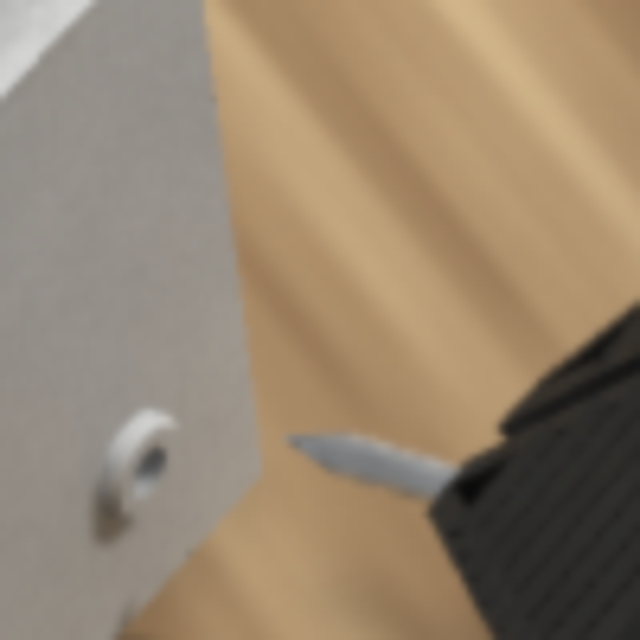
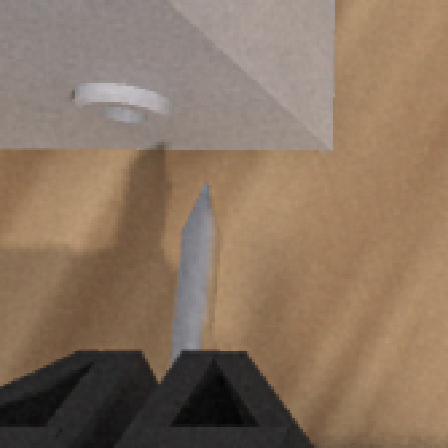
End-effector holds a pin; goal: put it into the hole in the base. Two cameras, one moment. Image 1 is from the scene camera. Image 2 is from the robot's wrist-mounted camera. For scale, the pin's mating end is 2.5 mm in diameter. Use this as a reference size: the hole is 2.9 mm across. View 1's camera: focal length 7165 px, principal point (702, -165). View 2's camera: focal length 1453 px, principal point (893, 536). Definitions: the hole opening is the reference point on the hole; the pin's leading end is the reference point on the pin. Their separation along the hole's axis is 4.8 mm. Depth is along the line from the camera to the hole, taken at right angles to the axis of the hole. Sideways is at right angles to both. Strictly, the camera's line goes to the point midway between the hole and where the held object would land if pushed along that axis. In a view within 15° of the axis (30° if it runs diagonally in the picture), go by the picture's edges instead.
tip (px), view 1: (287, 437)
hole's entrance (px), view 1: (149, 470)
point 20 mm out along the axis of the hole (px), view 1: (464, 617)
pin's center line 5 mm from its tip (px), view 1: (363, 461)
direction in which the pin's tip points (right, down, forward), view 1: [-0.83, -0.20, 0.53]
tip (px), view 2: (206, 185)
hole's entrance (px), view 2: (123, 114)
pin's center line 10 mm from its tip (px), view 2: (193, 321)
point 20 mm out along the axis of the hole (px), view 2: (115, 402)
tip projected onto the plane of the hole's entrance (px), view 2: (208, 116)
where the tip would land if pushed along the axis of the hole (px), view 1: (212, 403)
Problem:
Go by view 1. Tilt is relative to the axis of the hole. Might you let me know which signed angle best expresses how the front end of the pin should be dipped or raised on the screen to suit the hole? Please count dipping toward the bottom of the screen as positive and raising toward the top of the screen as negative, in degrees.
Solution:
-6°
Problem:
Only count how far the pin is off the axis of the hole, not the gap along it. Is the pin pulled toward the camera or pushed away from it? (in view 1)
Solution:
pushed
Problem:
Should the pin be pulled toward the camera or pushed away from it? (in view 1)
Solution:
pulled
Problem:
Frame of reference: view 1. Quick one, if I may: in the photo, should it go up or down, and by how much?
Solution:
Down, 4.6 mm
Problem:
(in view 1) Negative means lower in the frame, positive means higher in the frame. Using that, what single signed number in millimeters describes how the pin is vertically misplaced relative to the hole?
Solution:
+4.6 mm
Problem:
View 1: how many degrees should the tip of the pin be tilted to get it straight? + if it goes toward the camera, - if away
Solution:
+8°
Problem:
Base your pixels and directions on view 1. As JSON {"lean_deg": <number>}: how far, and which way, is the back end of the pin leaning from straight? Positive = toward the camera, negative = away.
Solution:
{"lean_deg": 8}
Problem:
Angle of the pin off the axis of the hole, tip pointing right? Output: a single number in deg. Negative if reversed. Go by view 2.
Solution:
+4
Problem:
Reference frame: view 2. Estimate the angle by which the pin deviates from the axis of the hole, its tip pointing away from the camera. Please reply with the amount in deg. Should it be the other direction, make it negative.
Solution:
+9
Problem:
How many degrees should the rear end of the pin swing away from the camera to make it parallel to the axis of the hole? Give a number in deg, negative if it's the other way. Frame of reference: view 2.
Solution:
+9
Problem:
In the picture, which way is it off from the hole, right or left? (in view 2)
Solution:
right
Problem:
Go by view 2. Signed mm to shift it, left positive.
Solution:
5.2 mm
